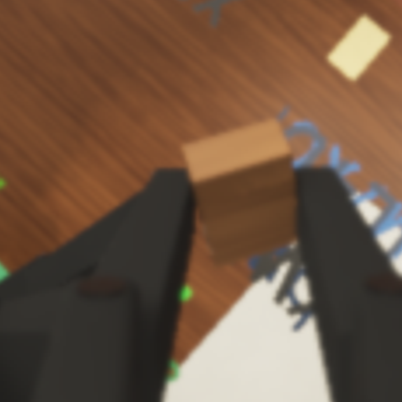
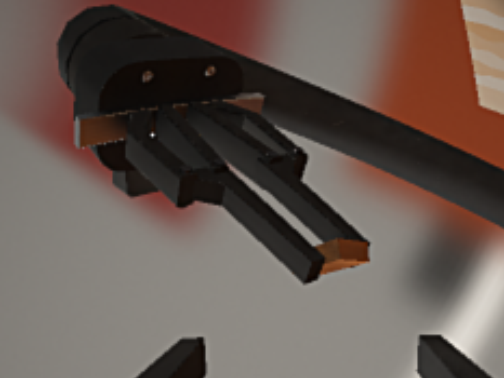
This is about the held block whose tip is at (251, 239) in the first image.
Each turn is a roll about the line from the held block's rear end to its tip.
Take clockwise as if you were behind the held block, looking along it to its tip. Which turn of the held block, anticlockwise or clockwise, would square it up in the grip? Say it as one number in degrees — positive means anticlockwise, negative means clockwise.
-16.3
